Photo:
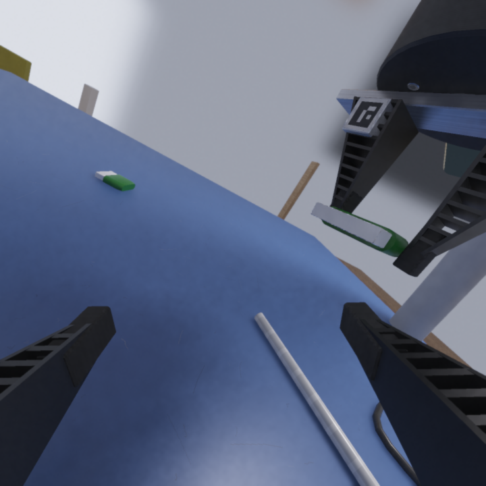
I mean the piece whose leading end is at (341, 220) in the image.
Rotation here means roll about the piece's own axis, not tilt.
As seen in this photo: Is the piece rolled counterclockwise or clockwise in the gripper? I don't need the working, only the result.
Counterclockwise
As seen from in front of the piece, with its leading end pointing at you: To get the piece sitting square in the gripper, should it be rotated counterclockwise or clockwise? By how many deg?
5° clockwise
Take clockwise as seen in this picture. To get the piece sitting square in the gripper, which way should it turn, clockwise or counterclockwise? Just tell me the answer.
Clockwise
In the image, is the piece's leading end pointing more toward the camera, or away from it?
Toward
